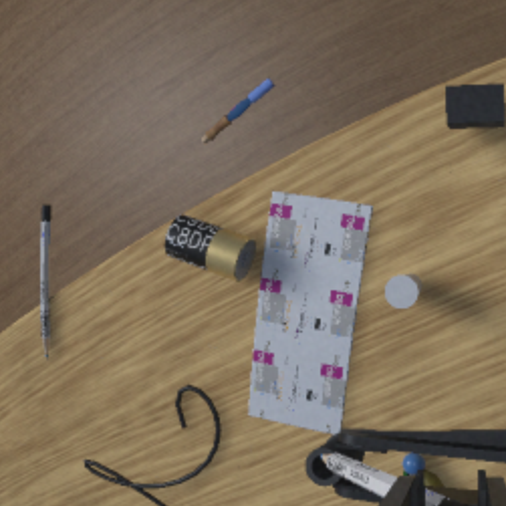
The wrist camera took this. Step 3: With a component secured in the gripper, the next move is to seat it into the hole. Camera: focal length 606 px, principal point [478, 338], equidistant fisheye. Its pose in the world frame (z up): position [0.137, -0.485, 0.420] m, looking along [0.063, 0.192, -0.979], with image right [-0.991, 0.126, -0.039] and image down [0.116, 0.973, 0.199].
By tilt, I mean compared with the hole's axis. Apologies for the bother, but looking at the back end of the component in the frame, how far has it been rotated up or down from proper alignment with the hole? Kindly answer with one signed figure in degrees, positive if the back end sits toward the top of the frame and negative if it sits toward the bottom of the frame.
+2°

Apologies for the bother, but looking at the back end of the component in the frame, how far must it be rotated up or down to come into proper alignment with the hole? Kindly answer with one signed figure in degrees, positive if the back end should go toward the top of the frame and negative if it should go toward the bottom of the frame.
-2°

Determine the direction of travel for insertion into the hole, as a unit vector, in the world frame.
[0.02, 0.19, -0.98]

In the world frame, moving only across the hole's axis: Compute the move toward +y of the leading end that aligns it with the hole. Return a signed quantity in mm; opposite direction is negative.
6.0

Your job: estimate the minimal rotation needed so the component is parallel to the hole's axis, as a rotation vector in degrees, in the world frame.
[2, 34, 7]

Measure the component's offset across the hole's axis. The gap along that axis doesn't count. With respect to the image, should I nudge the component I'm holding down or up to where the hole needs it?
down

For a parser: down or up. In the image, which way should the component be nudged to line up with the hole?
down

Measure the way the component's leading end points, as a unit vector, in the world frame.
[0.58, 0.13, -0.80]

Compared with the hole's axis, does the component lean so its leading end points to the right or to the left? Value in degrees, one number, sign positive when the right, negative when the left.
-34
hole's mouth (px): [323, 467]
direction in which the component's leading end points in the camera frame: [-0.53, 0.04, 0.85]
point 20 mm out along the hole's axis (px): [310, 476]

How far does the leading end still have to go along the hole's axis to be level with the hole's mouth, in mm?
Hard to tell from this far: probably 0 to 22 mm. A closer look would settle it.
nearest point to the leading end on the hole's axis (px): [322, 468]
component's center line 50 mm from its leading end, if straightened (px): [284, 479]
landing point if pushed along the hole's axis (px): [322, 454]
